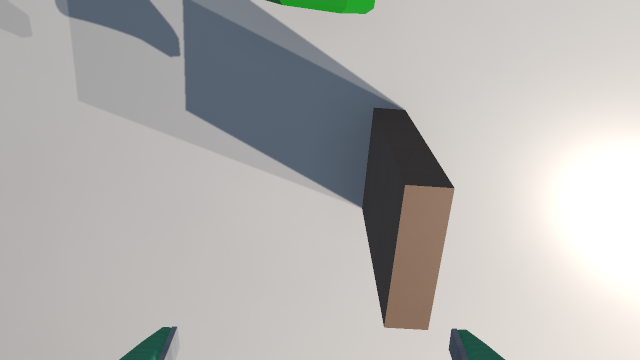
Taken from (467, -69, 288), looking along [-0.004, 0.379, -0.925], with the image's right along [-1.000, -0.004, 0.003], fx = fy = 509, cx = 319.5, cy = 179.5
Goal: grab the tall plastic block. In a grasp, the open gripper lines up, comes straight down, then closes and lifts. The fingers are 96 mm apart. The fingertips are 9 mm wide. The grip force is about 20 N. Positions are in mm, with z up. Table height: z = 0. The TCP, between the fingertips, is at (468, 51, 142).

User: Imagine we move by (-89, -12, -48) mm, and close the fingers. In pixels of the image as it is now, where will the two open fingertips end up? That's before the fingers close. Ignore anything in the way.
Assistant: (409, 239) and (629, 241)

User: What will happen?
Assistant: A finger hits the tall plastic block on the way in.

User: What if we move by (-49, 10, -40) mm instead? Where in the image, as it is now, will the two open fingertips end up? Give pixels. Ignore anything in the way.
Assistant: (317, 293) and (537, 295)

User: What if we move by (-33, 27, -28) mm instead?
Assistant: (278, 343) and (503, 345)

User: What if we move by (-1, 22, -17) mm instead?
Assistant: (198, 353) and (436, 355)

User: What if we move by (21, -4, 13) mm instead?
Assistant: (102, 353) and (395, 356)

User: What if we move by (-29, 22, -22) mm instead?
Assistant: (268, 343) and (501, 344)

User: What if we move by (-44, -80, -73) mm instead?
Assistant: (305, 72) and (529, 74)

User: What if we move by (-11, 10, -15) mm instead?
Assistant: (220, 332) and (466, 333)
